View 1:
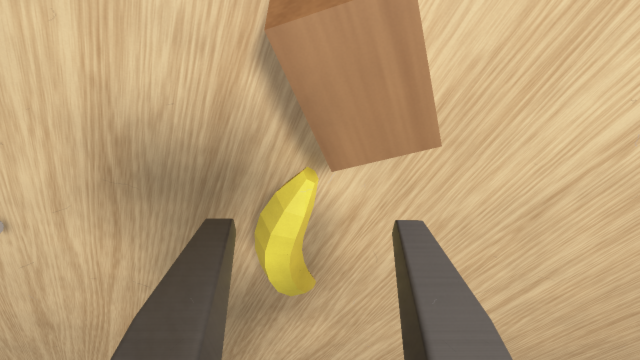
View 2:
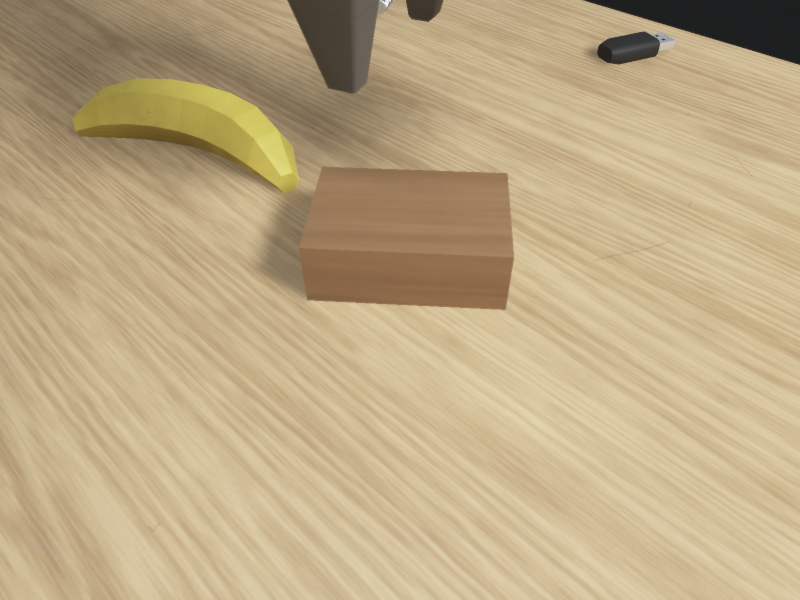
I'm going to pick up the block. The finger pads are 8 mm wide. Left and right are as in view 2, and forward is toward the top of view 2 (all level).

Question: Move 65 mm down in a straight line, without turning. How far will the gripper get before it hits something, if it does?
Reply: About 45 mm
